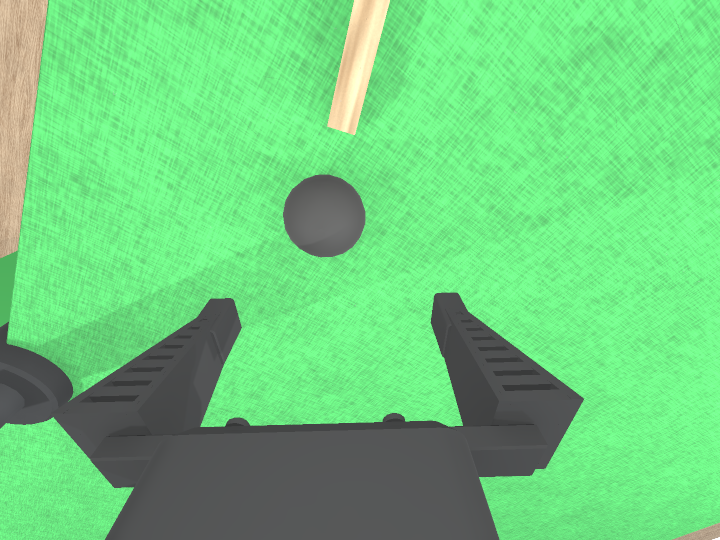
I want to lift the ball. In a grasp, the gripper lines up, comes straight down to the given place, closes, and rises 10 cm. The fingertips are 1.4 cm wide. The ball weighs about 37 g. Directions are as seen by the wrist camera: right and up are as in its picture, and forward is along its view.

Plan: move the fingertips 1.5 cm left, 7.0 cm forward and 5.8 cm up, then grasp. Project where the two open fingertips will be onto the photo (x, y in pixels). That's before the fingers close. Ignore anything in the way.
(259, 210) and (383, 207)

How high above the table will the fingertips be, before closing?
0.7 cm

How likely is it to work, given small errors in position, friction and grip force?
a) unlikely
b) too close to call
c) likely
c

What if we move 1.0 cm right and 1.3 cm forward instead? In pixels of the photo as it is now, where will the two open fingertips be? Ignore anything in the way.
(270, 309) and (445, 305)

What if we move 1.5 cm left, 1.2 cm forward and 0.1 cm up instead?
(216, 307) and (393, 302)

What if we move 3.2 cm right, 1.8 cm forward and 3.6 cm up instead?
(320, 233) and (488, 229)

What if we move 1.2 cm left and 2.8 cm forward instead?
(236, 305) and (395, 301)
